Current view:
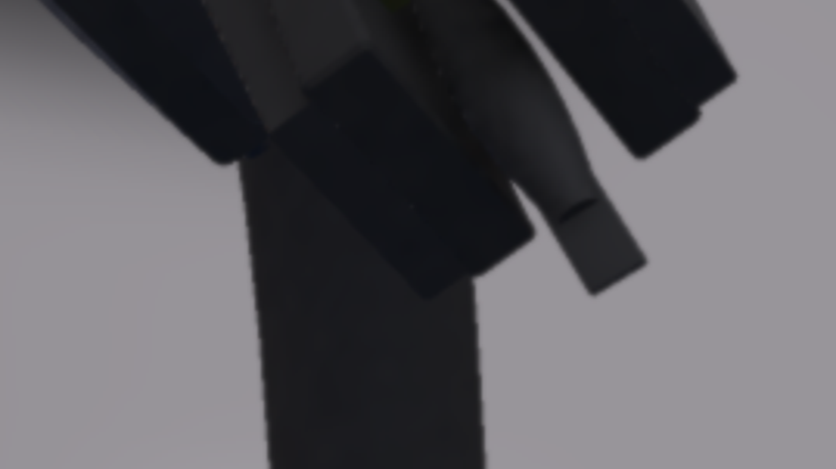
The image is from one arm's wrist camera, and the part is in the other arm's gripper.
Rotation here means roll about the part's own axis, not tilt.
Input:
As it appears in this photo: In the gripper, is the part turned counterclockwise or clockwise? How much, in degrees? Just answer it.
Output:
Clockwise, 7.9°
